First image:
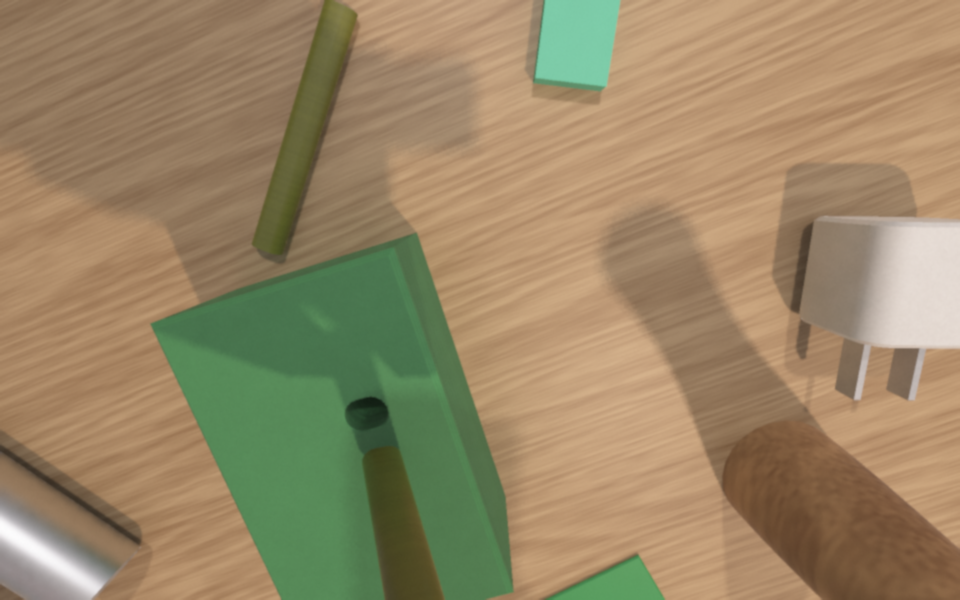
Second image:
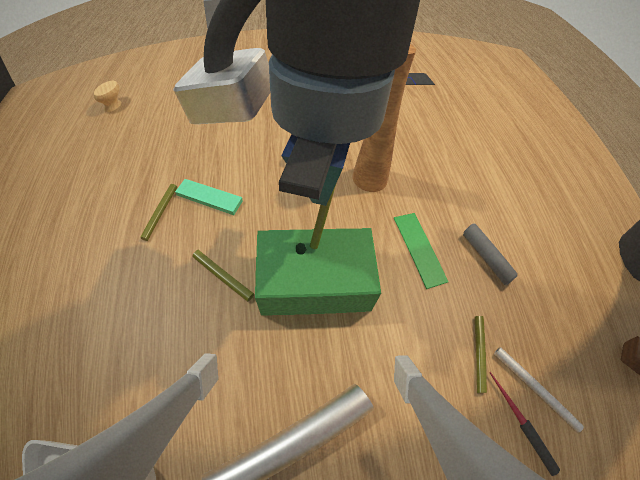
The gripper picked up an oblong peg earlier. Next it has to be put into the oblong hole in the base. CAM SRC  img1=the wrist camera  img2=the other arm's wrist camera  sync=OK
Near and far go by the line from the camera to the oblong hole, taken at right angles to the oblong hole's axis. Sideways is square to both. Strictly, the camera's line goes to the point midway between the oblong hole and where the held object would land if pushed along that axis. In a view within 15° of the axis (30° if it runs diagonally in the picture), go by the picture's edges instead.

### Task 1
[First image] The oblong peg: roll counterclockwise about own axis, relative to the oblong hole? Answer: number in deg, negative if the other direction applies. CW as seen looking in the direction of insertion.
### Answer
-17
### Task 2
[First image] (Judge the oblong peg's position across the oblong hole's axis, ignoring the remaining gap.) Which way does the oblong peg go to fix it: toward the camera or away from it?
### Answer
Toward the camera, 6 mm.
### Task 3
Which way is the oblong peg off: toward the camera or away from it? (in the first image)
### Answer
Away from the camera, 6 mm.
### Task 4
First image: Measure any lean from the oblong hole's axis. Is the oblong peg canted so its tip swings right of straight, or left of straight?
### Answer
Left
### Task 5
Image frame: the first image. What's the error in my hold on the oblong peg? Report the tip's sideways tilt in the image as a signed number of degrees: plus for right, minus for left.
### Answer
-19°
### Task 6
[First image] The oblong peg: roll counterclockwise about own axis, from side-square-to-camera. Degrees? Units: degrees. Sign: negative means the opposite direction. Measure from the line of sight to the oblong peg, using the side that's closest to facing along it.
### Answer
-8
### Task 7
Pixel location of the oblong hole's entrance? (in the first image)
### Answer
(366, 414)
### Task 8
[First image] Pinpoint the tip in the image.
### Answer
(381, 459)
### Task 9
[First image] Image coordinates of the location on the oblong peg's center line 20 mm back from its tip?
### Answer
(399, 536)
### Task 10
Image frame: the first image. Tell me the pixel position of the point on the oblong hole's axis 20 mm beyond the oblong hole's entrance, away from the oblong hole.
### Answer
(335, 473)
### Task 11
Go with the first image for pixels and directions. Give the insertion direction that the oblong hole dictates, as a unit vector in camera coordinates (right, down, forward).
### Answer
[0.00, -0.22, 0.98]
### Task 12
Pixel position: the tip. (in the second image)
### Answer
(314, 245)
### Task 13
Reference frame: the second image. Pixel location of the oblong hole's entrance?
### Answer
(300, 248)
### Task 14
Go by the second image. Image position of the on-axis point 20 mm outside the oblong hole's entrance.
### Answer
(300, 232)
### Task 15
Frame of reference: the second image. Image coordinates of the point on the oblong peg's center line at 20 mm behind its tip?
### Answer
(320, 221)
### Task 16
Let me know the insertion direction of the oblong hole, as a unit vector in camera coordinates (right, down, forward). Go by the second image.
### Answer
[-0.05, 0.52, 0.85]
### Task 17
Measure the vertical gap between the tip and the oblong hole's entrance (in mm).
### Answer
3 mm
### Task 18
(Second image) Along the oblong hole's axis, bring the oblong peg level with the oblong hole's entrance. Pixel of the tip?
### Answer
(314, 247)
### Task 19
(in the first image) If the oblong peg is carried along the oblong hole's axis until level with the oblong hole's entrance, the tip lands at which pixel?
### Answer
(384, 451)
